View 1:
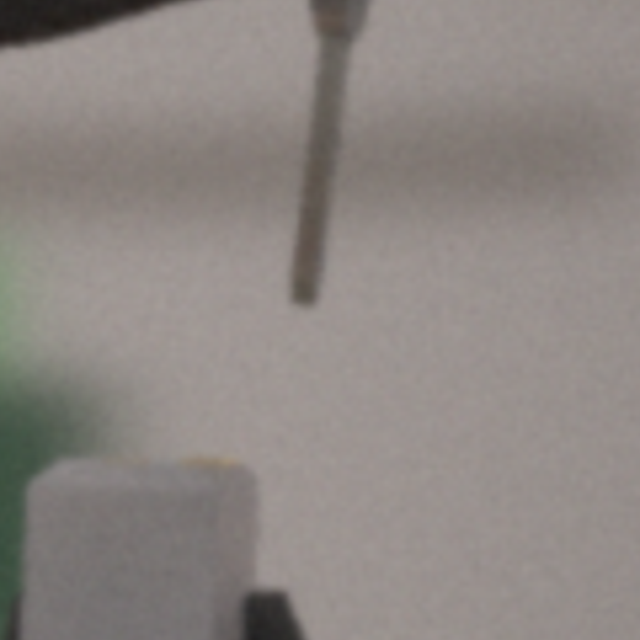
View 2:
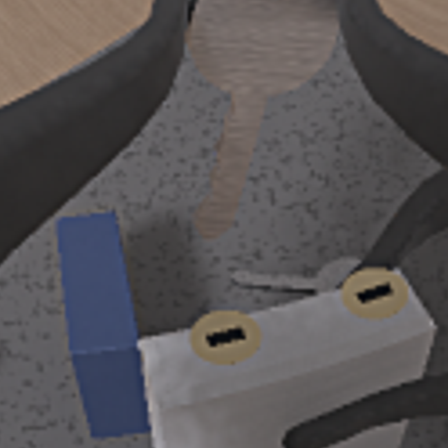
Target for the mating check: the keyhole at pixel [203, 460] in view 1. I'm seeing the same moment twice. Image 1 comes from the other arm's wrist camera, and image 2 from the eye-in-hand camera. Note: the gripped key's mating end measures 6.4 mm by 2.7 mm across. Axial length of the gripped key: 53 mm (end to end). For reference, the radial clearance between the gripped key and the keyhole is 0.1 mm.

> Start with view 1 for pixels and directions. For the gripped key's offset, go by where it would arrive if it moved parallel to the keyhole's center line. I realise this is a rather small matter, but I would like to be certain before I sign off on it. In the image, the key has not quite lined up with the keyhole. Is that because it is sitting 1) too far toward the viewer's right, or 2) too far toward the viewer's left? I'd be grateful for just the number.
1
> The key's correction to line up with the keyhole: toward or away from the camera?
Away
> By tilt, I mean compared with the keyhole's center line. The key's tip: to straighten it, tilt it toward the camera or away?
Toward, by 17.5°.
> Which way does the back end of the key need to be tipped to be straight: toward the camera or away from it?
The back end needs to be tipped away from the camera.
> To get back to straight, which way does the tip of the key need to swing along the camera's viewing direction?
Toward the camera
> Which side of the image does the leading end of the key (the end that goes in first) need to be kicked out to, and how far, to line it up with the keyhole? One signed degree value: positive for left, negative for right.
-7.3°
